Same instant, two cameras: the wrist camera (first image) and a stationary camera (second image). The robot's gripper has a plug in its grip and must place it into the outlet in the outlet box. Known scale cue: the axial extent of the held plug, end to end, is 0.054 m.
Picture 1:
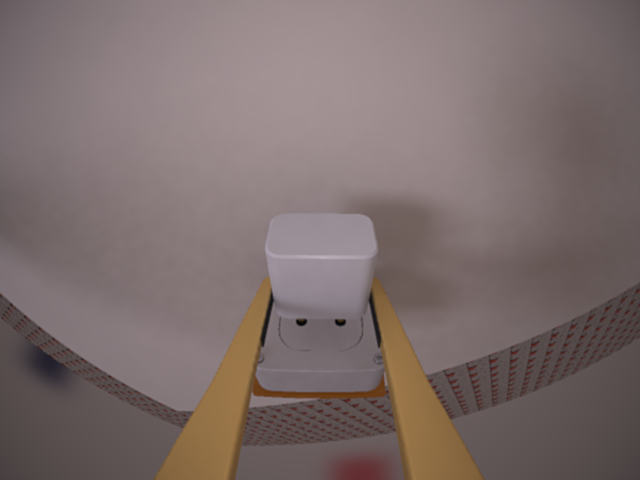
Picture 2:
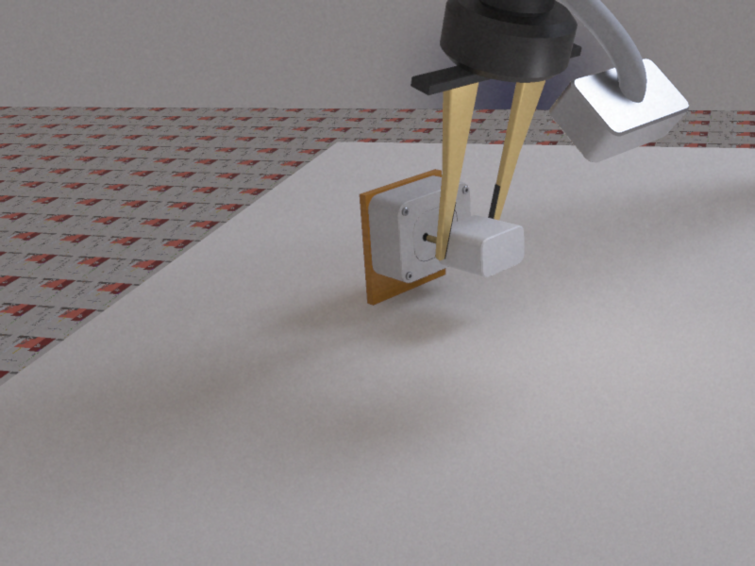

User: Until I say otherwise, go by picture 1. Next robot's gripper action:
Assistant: It's lined up and straight, so push it straight in.
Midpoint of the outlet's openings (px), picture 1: [320, 321]
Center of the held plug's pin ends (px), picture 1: [321, 318]
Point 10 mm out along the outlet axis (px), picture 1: [320, 309]
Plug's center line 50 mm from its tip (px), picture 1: [321, 240]
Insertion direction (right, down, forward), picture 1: [0.01, 0.75, 0.66]
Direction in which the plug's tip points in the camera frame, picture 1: [0.00, 0.75, 0.66]
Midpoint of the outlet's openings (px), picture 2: [435, 232]
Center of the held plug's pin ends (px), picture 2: [438, 234]
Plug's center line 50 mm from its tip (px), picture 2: [499, 250]
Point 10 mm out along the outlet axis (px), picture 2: [447, 236]
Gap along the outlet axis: 2.6 mm
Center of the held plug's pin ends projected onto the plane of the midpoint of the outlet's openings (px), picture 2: [435, 233]
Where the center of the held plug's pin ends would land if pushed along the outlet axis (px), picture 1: [321, 321]
